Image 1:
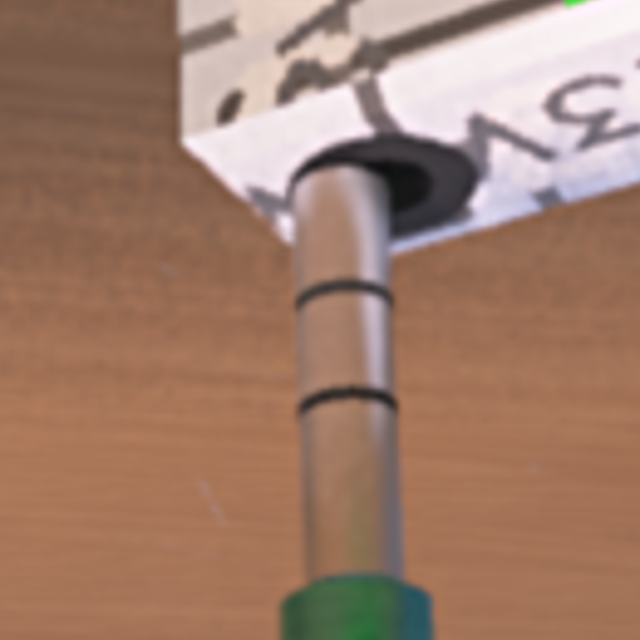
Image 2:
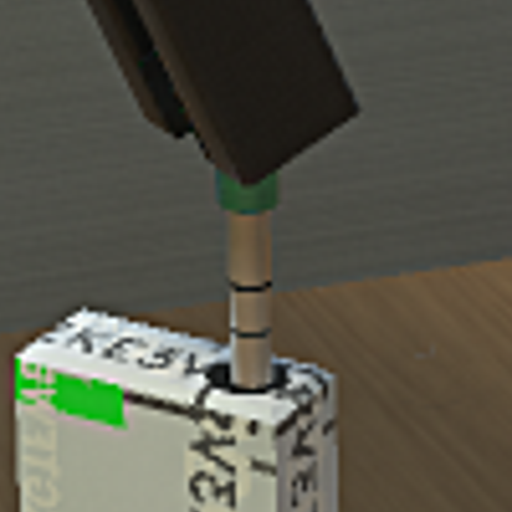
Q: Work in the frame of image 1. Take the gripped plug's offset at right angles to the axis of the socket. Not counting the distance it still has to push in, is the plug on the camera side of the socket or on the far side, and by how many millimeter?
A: On the camera side, 1.2 mm.
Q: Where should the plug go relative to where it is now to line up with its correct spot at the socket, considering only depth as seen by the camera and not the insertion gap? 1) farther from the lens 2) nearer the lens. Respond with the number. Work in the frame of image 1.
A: 1
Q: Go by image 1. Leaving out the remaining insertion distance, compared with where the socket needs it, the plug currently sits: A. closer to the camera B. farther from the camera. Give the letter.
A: A
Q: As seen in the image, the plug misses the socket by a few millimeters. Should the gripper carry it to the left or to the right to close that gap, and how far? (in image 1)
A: To the right, 2.9 mm
